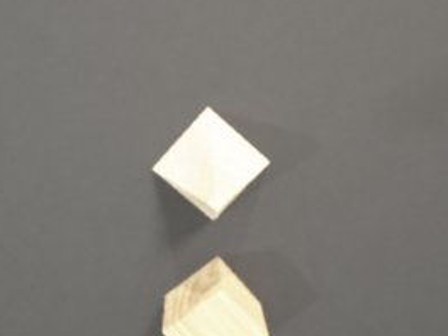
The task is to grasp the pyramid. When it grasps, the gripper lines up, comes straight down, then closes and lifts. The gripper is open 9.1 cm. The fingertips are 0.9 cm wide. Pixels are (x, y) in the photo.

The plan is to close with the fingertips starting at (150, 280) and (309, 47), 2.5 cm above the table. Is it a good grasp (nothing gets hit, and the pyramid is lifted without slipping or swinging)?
Yes
